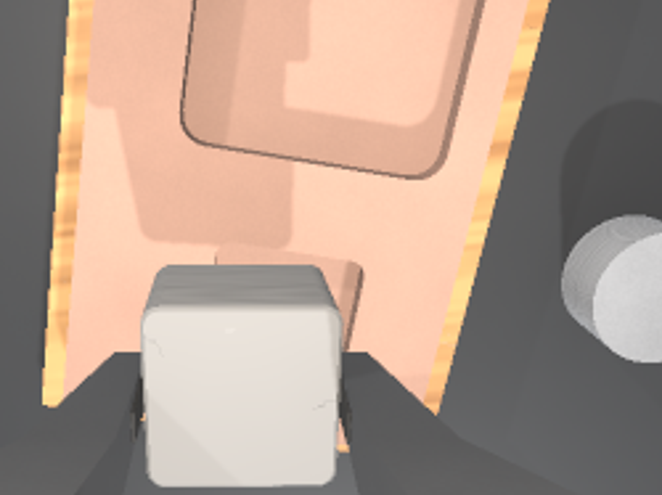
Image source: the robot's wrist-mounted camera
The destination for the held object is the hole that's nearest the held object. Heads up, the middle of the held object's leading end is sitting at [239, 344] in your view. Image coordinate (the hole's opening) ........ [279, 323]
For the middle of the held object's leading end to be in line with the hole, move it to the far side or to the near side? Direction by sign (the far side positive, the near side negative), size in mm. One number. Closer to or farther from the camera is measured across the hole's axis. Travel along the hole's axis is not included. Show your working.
Leading end at [239, 344], hole at [279, 323]
Gap along the axis ≈ 25.3 mm
Pushed straight in, it lands at [243, 309]
Its miss has a component of 12.8 px to the near side
Scale that way ≈ 4.02 px/mm
Offset = 12.8 / 4.02 = 3.2 mm
Answer: 3.2
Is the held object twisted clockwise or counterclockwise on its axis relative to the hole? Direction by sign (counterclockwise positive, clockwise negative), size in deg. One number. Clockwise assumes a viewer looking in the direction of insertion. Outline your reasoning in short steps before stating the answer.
Across its leading end, its midline runs from [160, 344] to [318, 343]
Matched to the hole, that would run from [161, 333] to [316, 355]
So it's rolled about 9° counterclockwise
Answer: 9
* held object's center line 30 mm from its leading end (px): [241, 401]
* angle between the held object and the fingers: 2°
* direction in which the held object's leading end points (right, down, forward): [-0.01, -0.37, 0.93]
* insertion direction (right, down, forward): [0.03, -0.37, 0.93]
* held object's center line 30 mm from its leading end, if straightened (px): [233, 400]
